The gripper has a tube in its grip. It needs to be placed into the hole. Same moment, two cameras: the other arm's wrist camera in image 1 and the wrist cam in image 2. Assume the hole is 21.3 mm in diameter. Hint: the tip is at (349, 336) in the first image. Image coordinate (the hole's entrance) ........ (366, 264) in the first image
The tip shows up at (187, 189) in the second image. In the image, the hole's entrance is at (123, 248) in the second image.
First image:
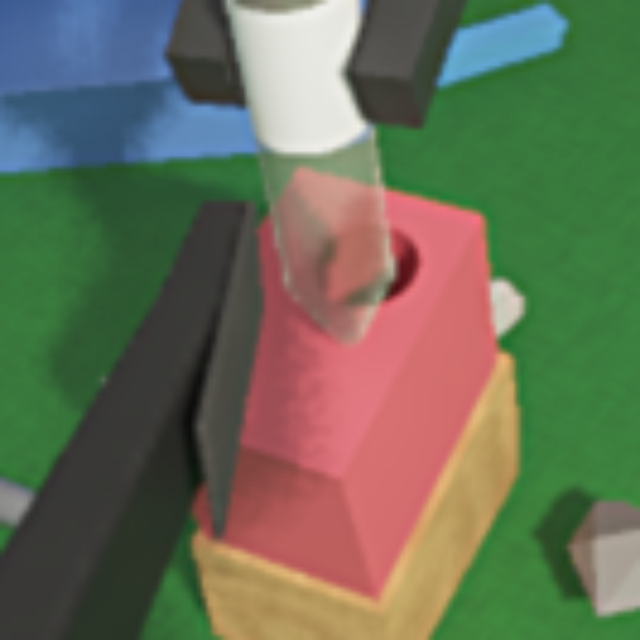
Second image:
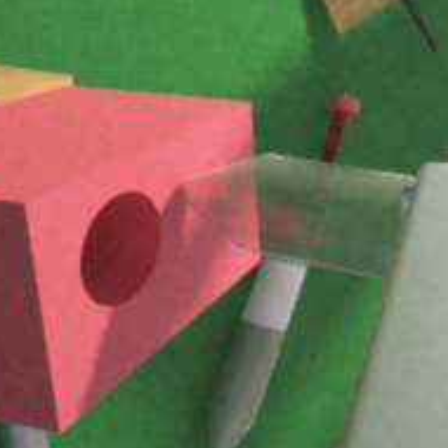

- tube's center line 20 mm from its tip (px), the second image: (271, 204)
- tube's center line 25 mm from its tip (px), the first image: (333, 244)
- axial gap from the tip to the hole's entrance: 1.3 mm
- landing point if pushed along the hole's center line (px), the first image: (350, 340)
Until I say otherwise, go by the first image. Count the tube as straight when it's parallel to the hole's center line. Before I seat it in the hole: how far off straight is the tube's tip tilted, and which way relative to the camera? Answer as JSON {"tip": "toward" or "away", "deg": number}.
{"tip": "toward", "deg": 5}
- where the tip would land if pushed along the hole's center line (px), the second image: (181, 188)
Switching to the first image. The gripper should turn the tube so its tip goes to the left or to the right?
So the tip goes to the right.
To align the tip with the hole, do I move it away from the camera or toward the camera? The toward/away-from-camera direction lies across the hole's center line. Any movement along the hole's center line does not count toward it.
away
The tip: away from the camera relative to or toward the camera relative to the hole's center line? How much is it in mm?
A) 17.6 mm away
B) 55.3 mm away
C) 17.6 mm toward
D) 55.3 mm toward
C
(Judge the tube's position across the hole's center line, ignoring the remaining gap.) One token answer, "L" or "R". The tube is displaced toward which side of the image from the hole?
L
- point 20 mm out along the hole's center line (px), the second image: (221, 261)
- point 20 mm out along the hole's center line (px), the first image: (352, 198)
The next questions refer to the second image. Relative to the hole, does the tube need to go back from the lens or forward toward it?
Forward toward the lens, 13.7 mm.
